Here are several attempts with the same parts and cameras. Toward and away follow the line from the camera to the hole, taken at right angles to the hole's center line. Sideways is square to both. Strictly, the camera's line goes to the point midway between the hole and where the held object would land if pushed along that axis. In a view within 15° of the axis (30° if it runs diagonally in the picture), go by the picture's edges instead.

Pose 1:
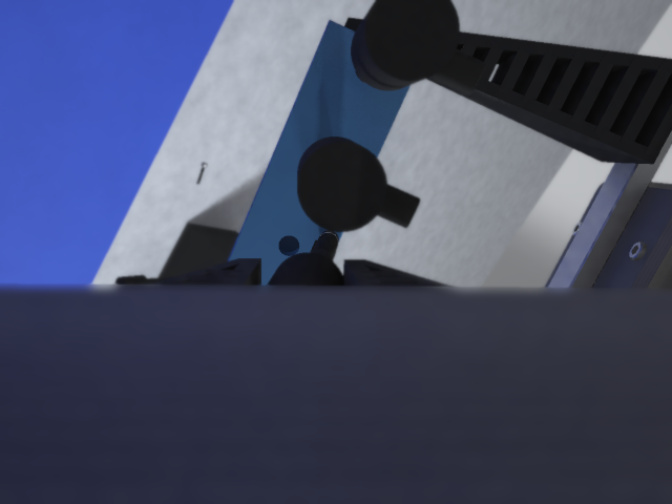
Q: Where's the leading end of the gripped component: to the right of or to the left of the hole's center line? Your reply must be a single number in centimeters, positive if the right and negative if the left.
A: 1.13
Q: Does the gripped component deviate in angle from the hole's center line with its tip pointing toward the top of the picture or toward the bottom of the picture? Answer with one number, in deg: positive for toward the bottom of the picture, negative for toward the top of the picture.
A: 0
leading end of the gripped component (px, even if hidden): (329, 239)
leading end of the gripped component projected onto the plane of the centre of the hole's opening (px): (329, 239)

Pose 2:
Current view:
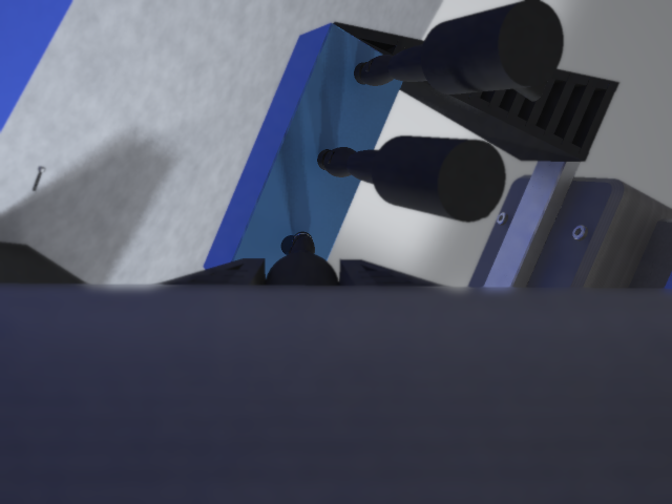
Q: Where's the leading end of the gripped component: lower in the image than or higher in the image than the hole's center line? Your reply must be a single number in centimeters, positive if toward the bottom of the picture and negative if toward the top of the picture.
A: -0.28
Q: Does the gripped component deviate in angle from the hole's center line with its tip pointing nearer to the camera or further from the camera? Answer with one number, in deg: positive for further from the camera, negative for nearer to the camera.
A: 18
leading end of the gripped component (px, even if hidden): (302, 240)
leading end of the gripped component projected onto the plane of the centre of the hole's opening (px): (301, 240)

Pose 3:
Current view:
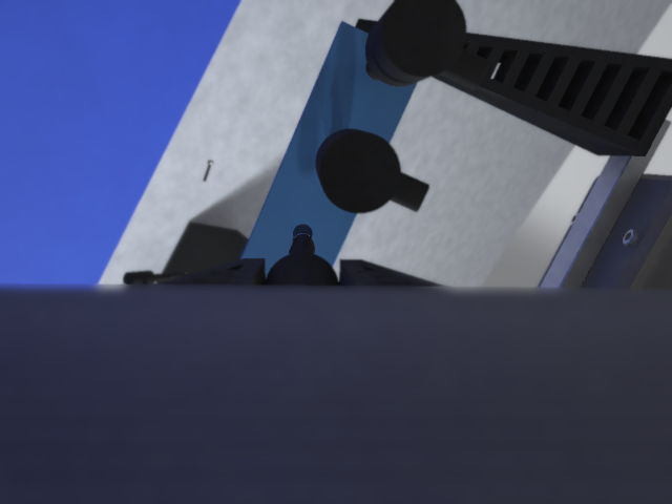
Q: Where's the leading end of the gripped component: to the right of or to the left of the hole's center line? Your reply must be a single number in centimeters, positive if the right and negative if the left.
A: 0.00
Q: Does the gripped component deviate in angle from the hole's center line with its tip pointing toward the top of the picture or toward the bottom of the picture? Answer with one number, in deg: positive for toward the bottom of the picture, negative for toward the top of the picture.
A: 0
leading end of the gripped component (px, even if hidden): (302, 240)
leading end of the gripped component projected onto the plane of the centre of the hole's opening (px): (302, 233)

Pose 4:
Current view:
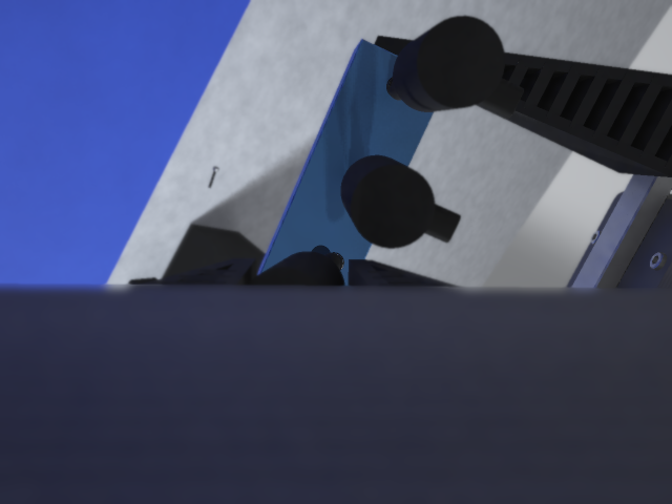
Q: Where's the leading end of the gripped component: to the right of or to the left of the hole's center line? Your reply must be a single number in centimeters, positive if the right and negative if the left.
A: 0.37
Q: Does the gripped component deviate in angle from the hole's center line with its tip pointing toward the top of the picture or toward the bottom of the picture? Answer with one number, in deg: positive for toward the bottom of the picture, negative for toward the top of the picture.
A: 7
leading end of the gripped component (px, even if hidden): (334, 261)
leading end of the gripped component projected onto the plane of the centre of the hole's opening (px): (333, 256)
